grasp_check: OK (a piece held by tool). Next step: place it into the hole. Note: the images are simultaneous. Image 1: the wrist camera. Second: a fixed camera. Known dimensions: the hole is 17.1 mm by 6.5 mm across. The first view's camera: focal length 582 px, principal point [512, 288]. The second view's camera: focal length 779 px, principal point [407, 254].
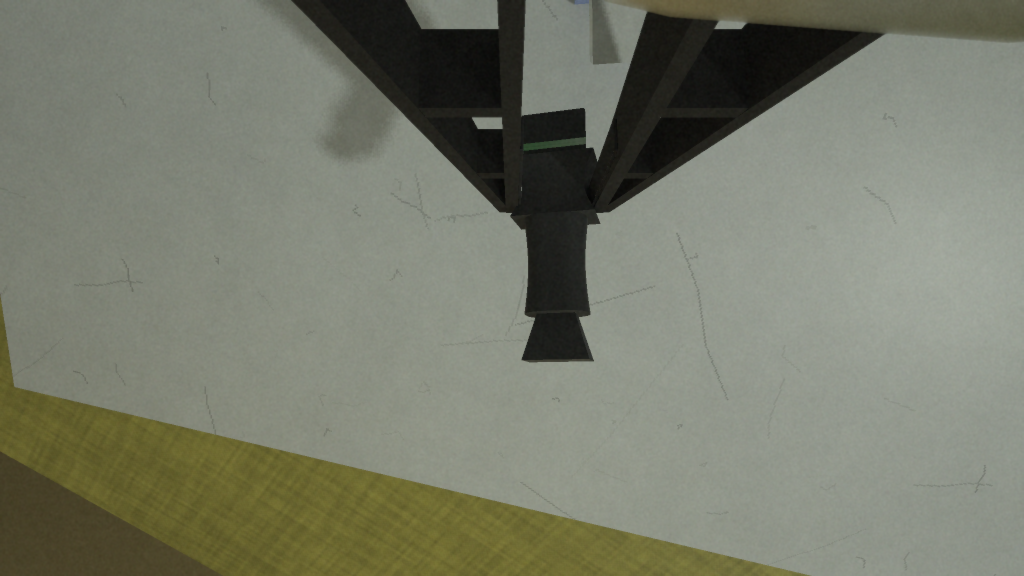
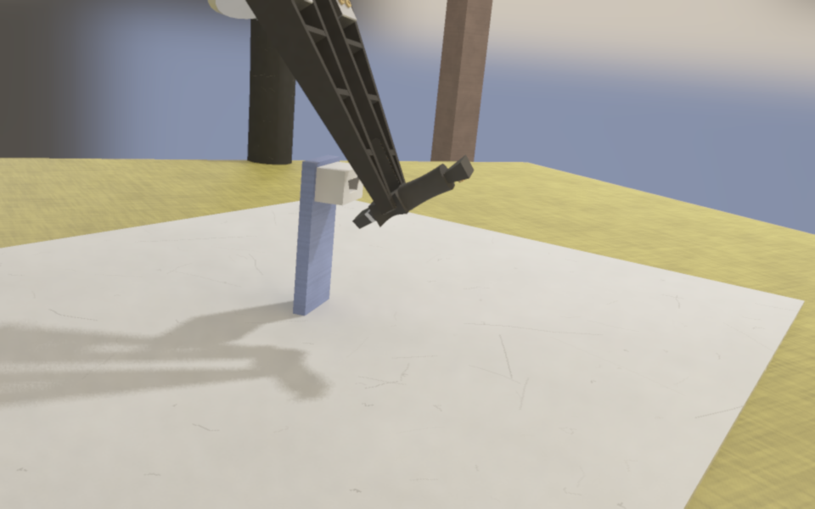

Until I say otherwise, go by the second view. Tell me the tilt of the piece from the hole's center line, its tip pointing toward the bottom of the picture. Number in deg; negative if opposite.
33
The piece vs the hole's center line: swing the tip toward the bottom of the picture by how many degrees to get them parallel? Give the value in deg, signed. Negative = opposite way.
-33
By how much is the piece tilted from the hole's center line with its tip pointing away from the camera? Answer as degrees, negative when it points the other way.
8
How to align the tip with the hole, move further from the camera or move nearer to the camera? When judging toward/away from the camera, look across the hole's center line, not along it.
further
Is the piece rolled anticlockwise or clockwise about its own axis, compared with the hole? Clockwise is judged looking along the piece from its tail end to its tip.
anticlockwise
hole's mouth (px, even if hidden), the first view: [657, 58]
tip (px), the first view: [554, 116]
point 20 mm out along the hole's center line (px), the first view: [654, 154]
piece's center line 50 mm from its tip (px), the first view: [557, 322]
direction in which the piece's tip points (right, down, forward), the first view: [0.00, -0.98, 0.19]
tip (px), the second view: [359, 221]
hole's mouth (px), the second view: [353, 184]
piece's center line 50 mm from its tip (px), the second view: [450, 174]
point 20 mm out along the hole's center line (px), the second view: [392, 190]
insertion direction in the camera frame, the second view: [-0.95, -0.16, 0.26]
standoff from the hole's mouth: 12.0 mm
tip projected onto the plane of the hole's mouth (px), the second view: [335, 217]
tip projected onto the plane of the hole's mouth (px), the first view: [552, 63]
